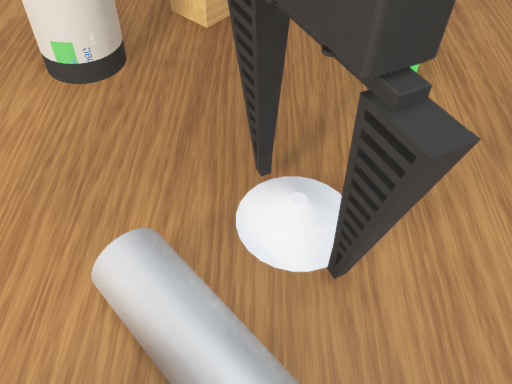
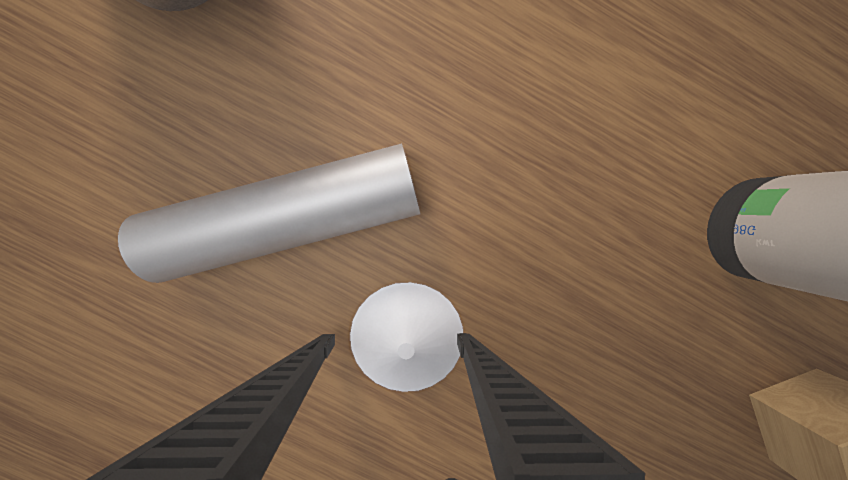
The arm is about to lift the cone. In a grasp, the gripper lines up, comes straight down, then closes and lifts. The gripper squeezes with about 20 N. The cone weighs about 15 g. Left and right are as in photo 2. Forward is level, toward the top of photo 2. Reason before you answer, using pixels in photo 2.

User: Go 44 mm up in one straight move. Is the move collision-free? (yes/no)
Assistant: Path of the gripper's tip: (396, 338) to (388, 387)
Height above the table: 10 mm to 54 mm
Nothing is in the way.
Answer: yes
